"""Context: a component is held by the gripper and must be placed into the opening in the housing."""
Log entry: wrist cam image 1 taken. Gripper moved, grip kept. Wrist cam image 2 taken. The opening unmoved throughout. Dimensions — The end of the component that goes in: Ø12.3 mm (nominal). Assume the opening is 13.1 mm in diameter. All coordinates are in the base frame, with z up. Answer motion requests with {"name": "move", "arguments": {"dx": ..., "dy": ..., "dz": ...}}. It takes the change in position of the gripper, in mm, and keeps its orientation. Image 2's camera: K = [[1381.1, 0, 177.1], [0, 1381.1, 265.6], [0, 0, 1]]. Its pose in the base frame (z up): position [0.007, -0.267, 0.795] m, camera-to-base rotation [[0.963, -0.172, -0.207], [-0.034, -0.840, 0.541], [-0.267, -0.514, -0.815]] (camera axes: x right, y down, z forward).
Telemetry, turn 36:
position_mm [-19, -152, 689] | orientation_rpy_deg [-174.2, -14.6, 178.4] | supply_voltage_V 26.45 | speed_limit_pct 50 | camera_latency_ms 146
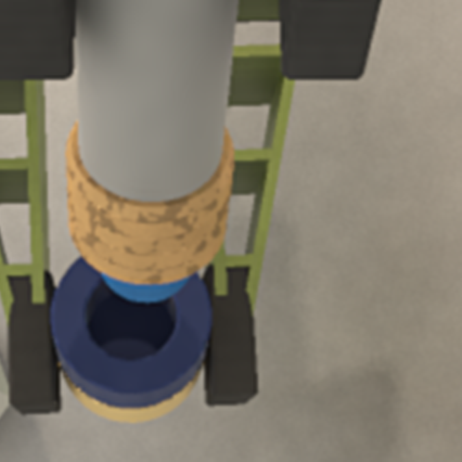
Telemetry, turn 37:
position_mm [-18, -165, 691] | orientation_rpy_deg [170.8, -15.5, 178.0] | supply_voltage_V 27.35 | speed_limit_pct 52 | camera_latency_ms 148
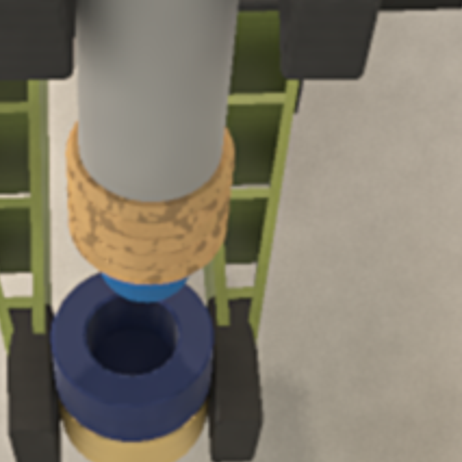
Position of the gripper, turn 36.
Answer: [-19, -152, 689]
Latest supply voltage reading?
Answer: 27.35 V
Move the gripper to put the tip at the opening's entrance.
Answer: {"name": "move", "arguments": {"dx": -5, "dy": -3, "dz": -11}}
